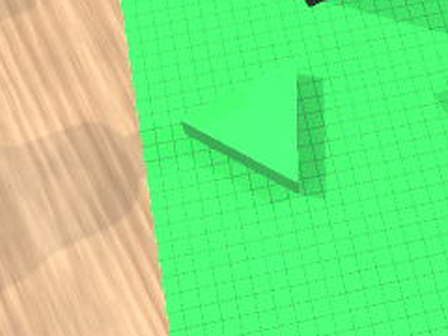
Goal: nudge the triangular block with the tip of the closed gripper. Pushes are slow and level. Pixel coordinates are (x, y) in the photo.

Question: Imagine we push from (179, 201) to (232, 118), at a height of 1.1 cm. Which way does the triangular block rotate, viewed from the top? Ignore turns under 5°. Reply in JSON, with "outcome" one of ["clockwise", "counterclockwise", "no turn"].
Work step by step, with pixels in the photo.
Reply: In the photo, it goes mostly up.
The center of mass is at (259, 125).
The push's line passes left of the center of mass.
Pushing up, left of the center of mass, turns it clockwise.
Answer: {"outcome": "clockwise"}
